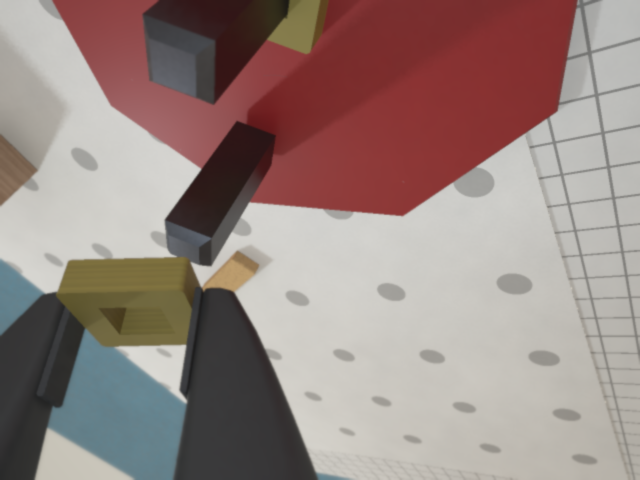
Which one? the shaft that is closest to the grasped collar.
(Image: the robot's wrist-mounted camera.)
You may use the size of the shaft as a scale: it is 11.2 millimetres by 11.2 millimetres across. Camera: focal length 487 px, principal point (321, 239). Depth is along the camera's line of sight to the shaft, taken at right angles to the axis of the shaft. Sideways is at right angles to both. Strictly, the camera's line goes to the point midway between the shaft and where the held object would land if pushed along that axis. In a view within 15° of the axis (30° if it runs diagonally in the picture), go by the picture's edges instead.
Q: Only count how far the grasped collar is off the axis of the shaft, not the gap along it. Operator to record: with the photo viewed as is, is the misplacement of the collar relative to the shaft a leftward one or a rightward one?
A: Leftward

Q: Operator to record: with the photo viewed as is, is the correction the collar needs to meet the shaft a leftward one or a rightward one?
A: Rightward

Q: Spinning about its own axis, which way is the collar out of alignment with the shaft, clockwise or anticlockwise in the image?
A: It's out anticlockwise.

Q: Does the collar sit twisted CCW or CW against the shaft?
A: It sits twisted 12° CCW.

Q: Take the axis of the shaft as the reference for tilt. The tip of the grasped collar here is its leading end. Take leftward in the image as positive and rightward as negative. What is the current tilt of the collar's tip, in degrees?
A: 18°

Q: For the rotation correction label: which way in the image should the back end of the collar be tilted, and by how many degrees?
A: Left, 18°

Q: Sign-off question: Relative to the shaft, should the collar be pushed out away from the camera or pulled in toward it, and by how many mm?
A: In toward the camera, 3.2 mm
